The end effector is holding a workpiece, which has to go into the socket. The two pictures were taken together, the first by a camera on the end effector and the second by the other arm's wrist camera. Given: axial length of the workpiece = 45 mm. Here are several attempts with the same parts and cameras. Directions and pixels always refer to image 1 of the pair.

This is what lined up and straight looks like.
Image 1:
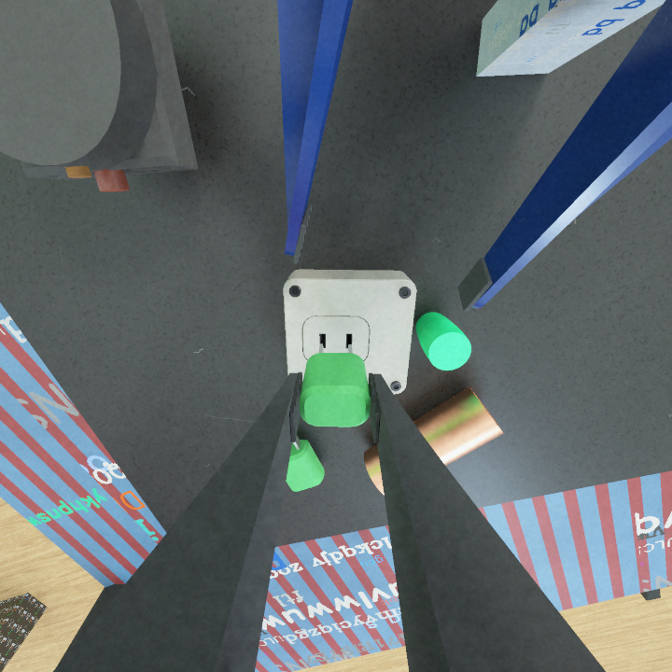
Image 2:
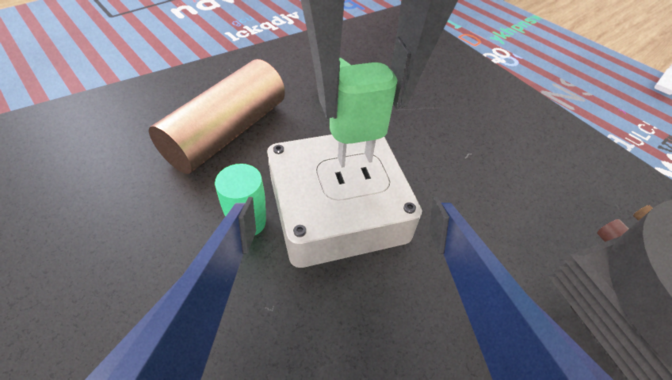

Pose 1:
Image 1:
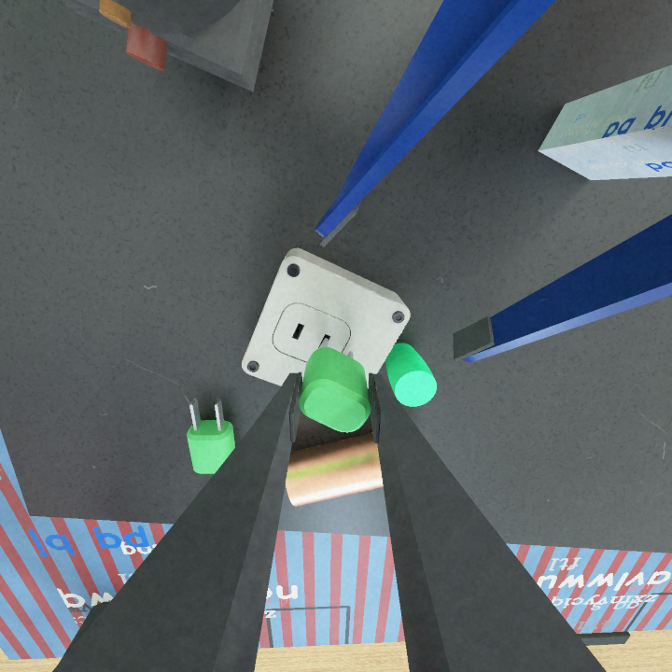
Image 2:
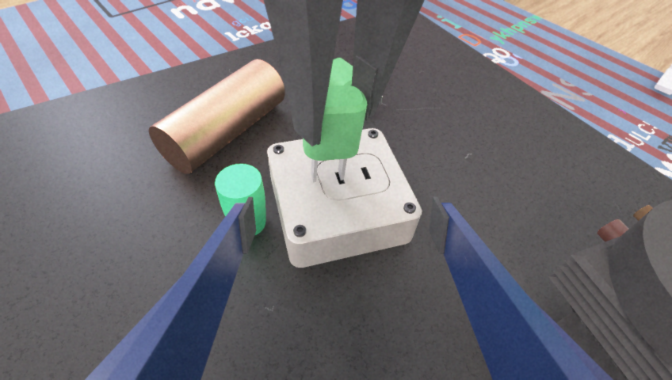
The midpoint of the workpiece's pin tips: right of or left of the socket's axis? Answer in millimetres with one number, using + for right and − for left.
10.7
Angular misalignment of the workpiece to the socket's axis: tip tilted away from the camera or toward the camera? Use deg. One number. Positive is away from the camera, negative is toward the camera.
1
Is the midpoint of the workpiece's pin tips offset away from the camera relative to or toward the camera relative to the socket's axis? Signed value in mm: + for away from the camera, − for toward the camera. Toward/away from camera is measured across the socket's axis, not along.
6.0
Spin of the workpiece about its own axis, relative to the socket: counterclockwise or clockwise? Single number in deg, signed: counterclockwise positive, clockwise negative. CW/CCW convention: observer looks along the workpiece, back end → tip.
-5

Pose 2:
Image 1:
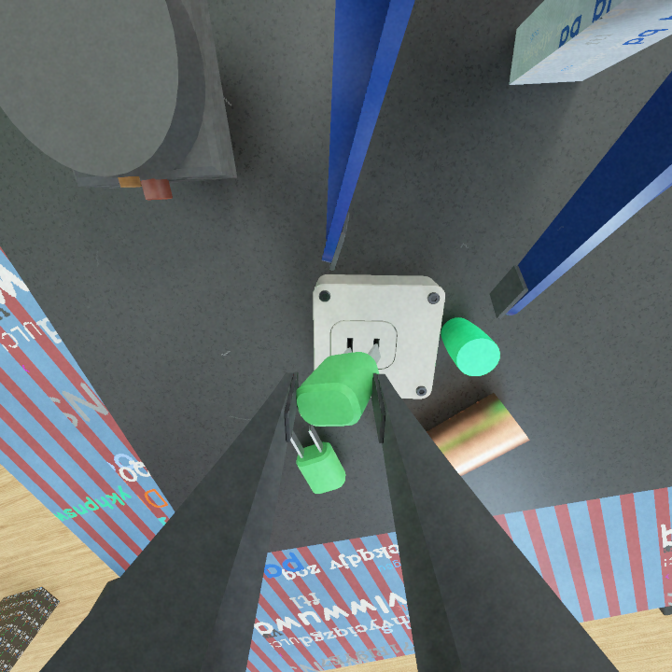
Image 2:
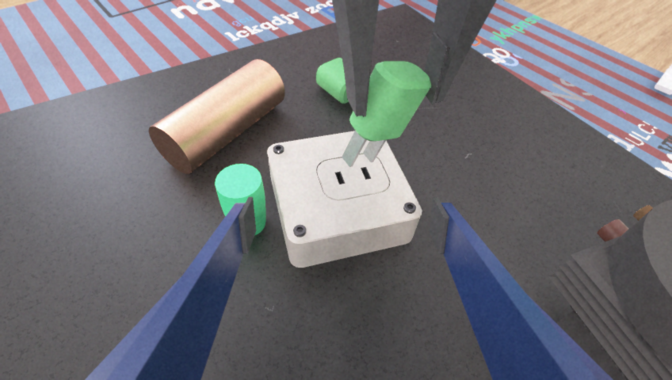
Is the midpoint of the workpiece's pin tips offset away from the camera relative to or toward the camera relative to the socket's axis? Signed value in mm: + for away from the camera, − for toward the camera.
-2.6
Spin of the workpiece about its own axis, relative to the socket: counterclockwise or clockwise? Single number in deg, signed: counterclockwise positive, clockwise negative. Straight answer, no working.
18

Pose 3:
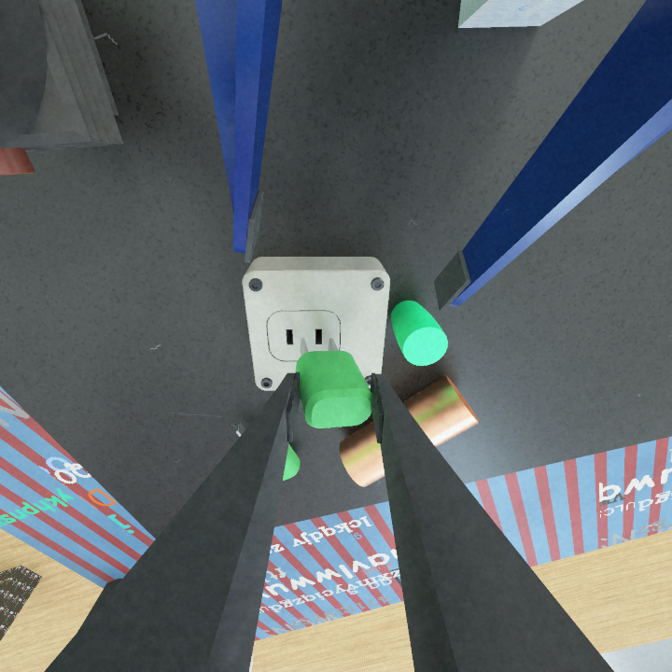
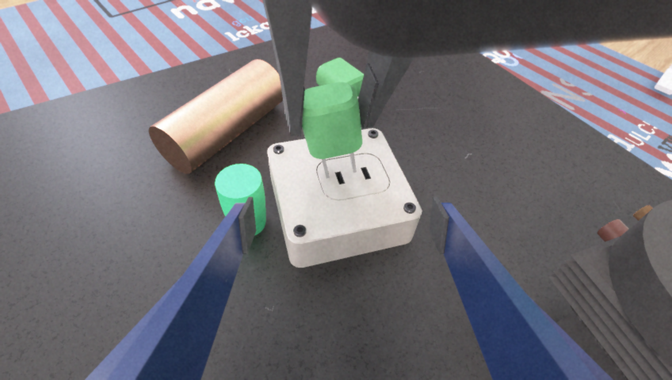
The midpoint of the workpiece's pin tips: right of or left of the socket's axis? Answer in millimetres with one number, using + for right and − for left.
5.4
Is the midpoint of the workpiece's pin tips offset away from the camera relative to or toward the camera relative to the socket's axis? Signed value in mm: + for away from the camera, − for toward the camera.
2.8
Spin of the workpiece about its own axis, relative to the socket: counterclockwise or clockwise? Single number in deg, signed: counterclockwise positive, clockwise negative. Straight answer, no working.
-7

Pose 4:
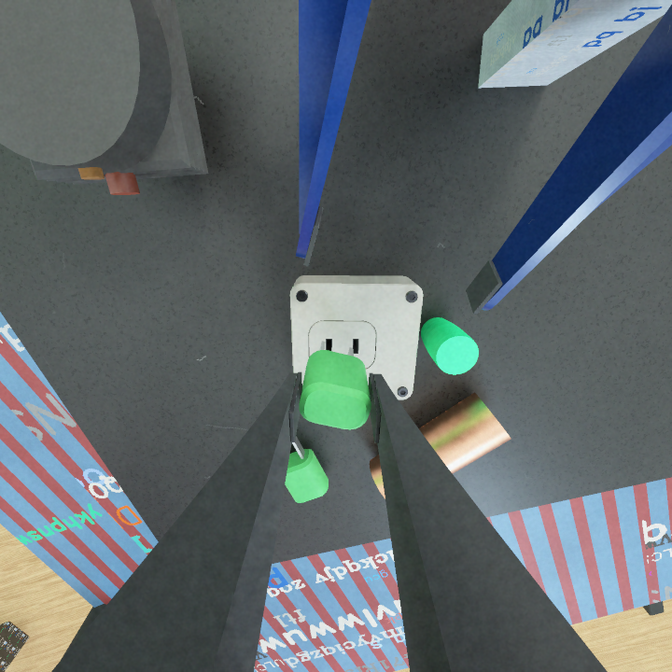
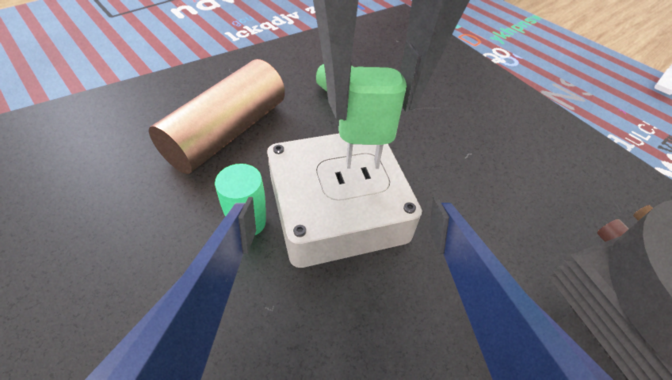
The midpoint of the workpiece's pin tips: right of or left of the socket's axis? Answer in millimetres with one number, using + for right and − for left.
-3.2
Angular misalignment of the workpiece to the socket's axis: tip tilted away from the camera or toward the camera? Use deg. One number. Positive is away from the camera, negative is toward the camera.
-2
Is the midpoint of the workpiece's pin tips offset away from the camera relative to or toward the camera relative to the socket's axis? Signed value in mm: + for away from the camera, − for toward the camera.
-1.7
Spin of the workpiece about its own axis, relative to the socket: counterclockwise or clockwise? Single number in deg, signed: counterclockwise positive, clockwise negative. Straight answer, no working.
-14

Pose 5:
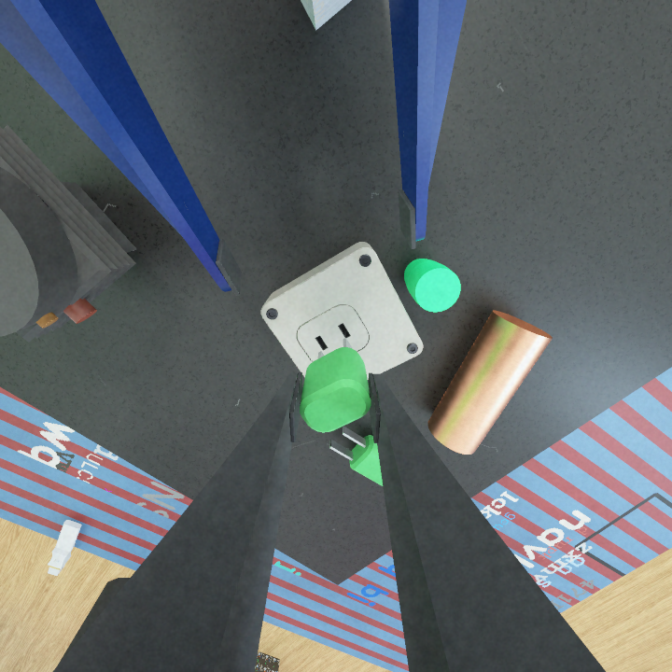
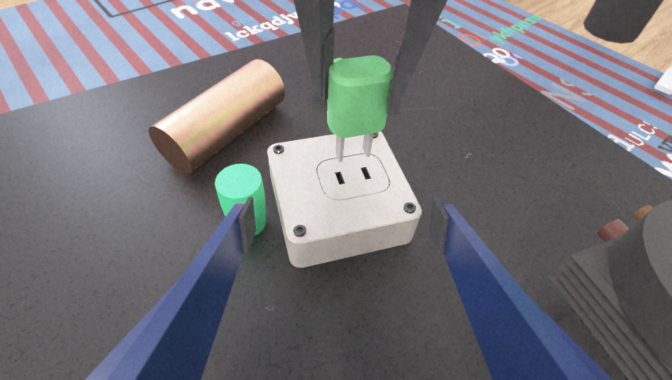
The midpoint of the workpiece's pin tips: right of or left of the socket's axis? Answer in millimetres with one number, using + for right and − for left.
1.5
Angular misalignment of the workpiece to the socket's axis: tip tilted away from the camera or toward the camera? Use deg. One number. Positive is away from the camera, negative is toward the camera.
0
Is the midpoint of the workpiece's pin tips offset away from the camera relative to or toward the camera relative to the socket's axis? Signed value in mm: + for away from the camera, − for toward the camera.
1.4
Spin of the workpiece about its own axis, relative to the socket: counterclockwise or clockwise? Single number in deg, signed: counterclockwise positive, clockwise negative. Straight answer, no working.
1
